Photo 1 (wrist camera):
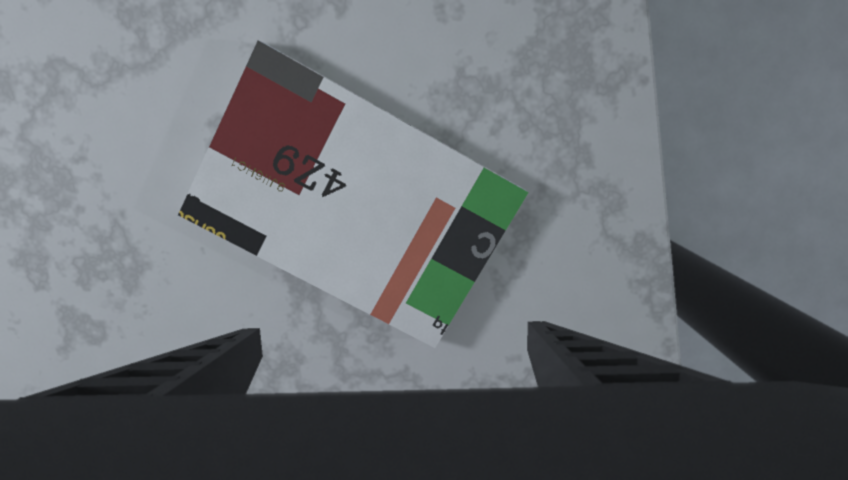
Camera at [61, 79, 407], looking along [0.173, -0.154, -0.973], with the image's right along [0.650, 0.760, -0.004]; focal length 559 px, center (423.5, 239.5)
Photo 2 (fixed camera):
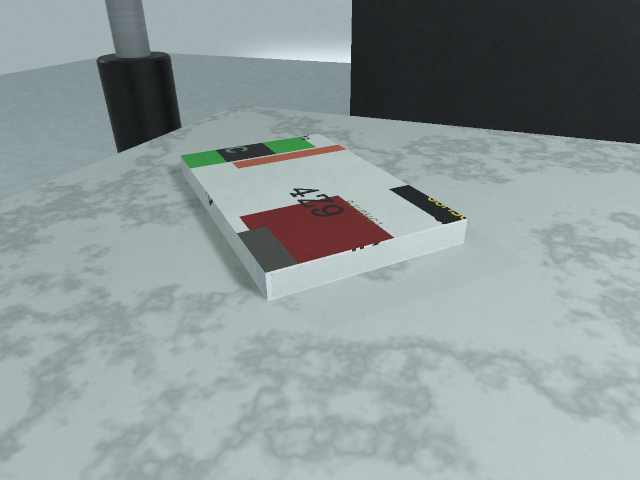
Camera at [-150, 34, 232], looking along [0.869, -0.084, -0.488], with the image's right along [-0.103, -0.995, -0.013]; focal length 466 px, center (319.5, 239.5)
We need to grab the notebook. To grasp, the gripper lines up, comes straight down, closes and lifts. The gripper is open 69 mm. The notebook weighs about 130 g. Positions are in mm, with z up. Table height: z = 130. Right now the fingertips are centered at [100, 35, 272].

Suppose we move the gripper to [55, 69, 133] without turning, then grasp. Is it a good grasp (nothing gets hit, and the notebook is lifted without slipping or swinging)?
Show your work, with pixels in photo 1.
Open fingertips: [331, 113] and [475, 109]
Their height above the table: 3 mm
Way in: a finger hits the notebook at [328, 122].
Answer: No

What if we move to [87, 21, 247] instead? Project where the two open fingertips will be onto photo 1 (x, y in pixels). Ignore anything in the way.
[223, 305] and [450, 299]

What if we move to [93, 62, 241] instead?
[340, 230] and [567, 224]

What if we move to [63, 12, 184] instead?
[219, 223] and [388, 219]

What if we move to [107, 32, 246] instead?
[294, 329] and [518, 324]

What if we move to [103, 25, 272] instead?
[244, 370] and [506, 364]

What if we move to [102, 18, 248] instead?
[249, 348] and [474, 342]

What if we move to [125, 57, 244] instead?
[396, 319] and [619, 314]
